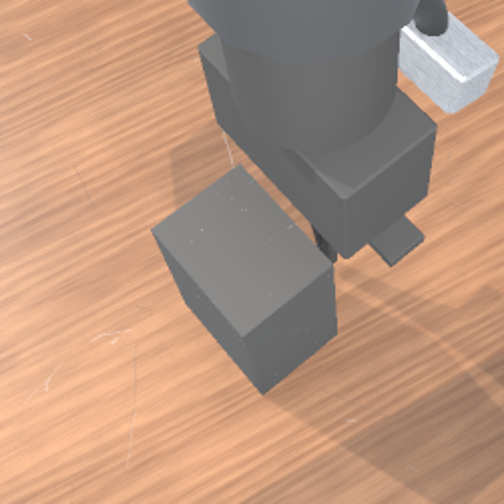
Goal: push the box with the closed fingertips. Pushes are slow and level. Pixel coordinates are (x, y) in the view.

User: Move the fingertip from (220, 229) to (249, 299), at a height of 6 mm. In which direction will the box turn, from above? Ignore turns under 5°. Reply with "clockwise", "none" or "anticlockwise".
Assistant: none
